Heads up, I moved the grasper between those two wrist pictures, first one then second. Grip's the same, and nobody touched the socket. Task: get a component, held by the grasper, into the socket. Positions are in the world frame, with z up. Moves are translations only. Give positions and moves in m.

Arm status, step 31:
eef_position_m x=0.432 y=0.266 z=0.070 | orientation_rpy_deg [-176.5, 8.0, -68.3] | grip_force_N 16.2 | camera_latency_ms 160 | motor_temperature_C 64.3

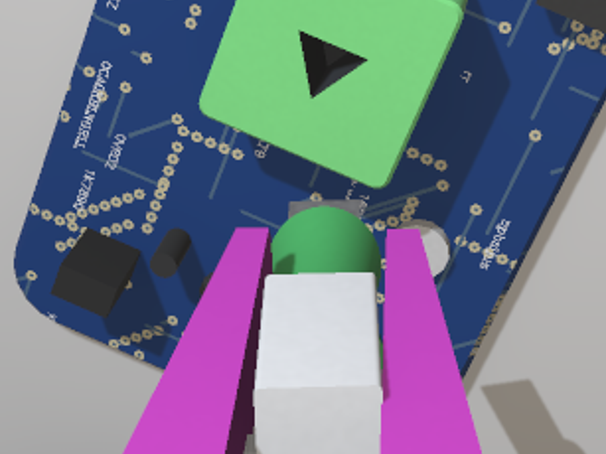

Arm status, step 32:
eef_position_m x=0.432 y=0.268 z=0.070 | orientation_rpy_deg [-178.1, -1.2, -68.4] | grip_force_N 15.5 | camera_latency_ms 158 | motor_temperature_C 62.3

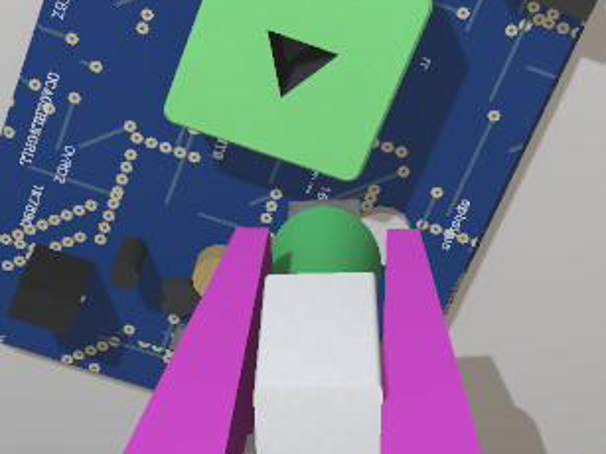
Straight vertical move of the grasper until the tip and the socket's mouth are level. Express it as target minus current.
x=0.000 y=0.000 z=-0.018
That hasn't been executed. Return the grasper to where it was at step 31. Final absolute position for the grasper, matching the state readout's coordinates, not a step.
x=0.432 y=0.266 z=0.070
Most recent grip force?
15.5 N
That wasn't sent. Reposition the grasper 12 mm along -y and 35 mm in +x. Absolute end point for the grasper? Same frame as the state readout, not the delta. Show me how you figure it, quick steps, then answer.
Now at x=0.432 y=0.268 z=0.070
Move by x=0.035 y=-0.012 z=0.000
x: 0.432 + 0.035 = 0.467
y: 0.268 - 0.012 = 0.256
z: 0.070 + 0.000 = 0.070
Answer: x=0.467 y=0.256 z=0.070
